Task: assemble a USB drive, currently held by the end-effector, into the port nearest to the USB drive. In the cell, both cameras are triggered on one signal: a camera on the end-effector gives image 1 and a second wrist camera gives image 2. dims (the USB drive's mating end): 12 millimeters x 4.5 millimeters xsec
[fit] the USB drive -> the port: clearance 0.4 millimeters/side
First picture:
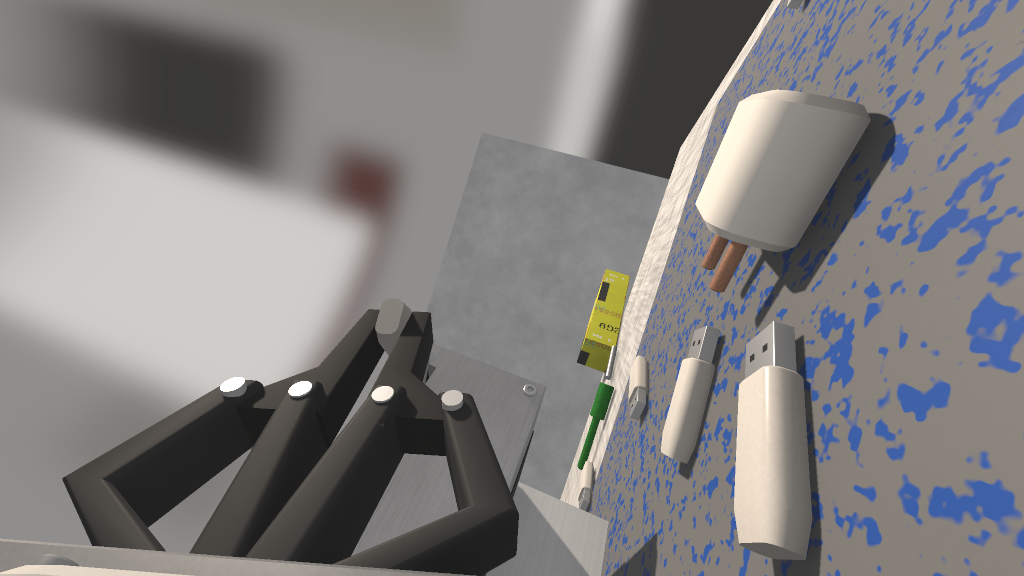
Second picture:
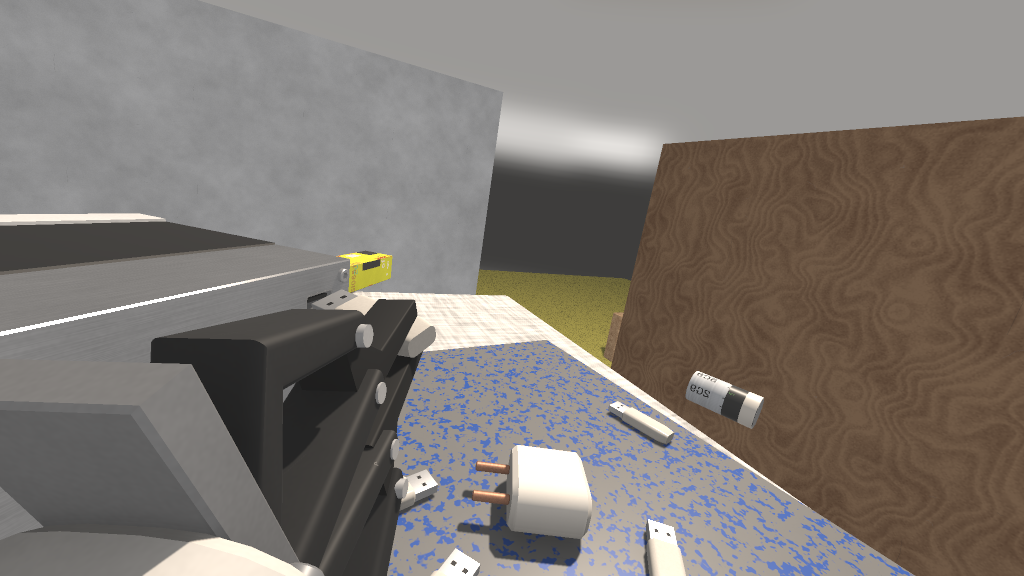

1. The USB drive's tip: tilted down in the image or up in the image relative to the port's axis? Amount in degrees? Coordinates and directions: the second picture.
Up, 7°
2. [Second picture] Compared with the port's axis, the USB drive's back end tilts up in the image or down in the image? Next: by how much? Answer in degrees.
Down, 7°
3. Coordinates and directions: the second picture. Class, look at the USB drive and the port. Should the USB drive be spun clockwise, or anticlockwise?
clockwise
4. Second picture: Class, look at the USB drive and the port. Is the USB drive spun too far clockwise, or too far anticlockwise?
anticlockwise
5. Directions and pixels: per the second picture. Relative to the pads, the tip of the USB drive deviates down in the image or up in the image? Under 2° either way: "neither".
neither
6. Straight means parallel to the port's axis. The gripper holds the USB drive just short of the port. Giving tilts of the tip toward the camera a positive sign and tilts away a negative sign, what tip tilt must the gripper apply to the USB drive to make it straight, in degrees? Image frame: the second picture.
+19°
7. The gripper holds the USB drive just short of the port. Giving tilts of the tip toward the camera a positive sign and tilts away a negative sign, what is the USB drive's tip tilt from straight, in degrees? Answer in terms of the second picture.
-19°
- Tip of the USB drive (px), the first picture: (421, 370)
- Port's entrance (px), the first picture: (422, 376)
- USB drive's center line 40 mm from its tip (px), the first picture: (394, 323)
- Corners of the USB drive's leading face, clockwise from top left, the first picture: (419, 356), (430, 356), (424, 386), (413, 385)
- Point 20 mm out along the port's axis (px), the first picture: (421, 341)
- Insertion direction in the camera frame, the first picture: [-0.13, 0.77, 0.62]
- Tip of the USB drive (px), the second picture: (328, 301)
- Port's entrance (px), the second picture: (319, 300)
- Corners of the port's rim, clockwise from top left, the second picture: (307, 297), (331, 289), (331, 303), (306, 312)
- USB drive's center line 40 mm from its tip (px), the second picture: (410, 336)
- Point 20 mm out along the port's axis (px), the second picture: (371, 311)
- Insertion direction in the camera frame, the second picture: [-0.97, -0.19, 0.14]
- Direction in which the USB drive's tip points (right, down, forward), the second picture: [-0.85, -0.24, 0.47]
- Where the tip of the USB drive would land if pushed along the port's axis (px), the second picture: (319, 299)
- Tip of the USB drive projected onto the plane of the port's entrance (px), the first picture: (422, 376)
